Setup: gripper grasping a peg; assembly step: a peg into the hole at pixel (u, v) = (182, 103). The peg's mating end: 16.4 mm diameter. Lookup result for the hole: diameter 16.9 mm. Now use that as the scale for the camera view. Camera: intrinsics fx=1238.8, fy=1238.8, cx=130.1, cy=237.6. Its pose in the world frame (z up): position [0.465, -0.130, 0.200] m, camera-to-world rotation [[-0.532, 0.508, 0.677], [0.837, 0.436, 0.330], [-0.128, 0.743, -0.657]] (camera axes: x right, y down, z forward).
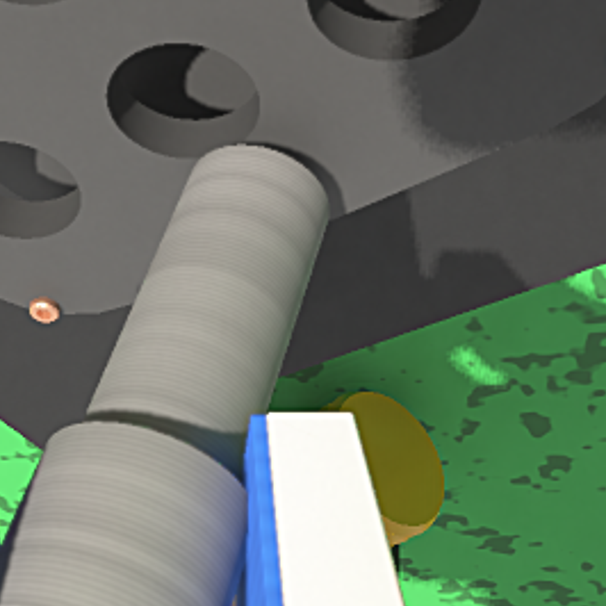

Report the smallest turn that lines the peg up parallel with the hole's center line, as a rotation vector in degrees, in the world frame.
[-10, -6, 0]
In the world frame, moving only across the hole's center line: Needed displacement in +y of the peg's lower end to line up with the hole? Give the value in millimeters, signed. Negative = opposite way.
-14
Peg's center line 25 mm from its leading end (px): (198, 356)
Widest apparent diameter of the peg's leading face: 115 px
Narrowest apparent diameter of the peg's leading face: 79 px
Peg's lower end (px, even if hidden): (261, 189)
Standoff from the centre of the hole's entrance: 1 mm
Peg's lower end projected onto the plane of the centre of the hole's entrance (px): (262, 180)
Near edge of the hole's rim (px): (187, 43)
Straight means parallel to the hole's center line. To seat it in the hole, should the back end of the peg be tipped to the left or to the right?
right
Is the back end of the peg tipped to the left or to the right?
left
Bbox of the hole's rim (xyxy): [106, 43, 260, 158]
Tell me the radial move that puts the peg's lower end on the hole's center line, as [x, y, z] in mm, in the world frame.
[-4.0, -13.9, 0.0]
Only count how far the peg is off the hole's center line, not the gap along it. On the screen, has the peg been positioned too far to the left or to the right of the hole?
It has been positioned too far to the right.
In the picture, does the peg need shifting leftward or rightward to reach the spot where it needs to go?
It needs shifting leftward.
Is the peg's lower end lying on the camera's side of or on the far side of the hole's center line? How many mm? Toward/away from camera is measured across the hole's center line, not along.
11 mm to the far side
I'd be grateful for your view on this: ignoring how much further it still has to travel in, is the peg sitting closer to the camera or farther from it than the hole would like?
farther
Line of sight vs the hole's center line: 42°
